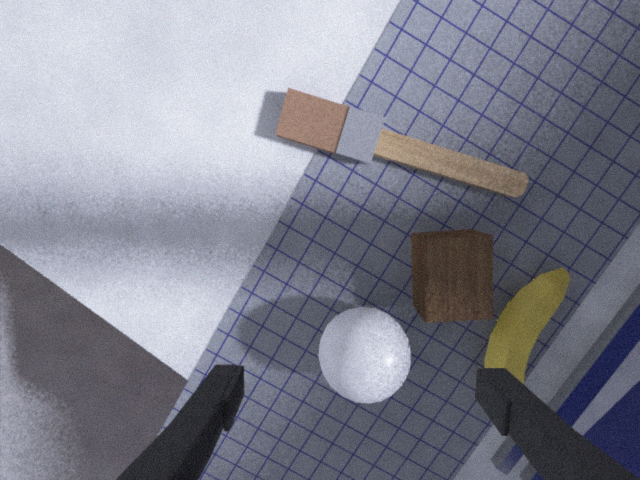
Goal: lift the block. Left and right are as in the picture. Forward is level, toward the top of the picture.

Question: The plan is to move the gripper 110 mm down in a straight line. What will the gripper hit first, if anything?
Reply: Nothing
